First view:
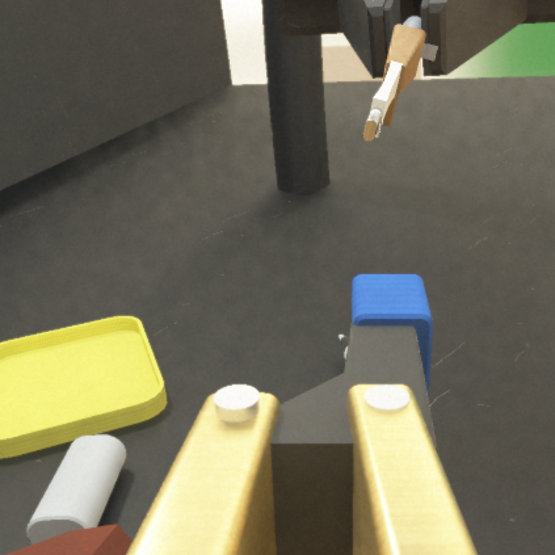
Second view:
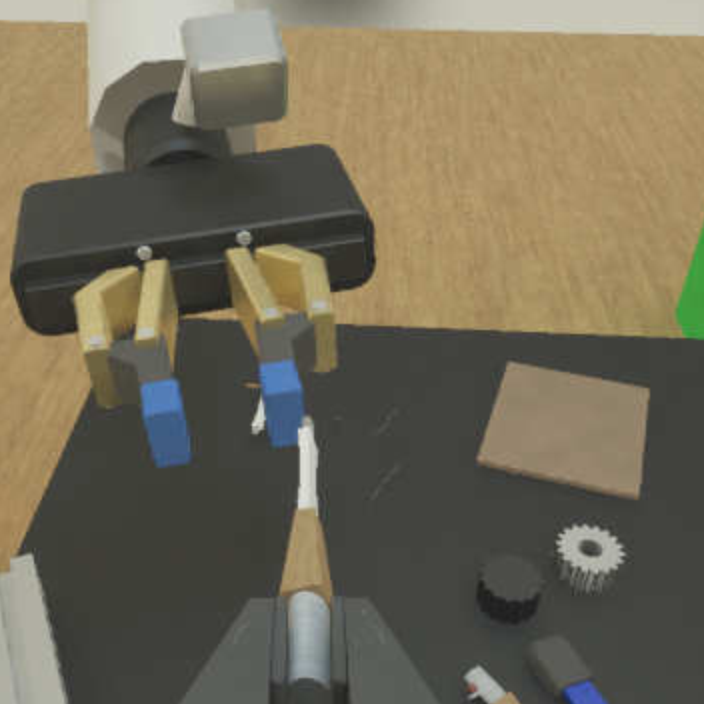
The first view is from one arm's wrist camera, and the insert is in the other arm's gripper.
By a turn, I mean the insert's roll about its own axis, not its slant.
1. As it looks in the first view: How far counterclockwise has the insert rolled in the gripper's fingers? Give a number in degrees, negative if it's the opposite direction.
-16
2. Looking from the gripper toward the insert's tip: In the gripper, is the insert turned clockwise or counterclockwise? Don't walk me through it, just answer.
counterclockwise
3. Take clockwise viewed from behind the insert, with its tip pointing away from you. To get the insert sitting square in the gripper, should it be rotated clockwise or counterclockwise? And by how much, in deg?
clockwise, 16°
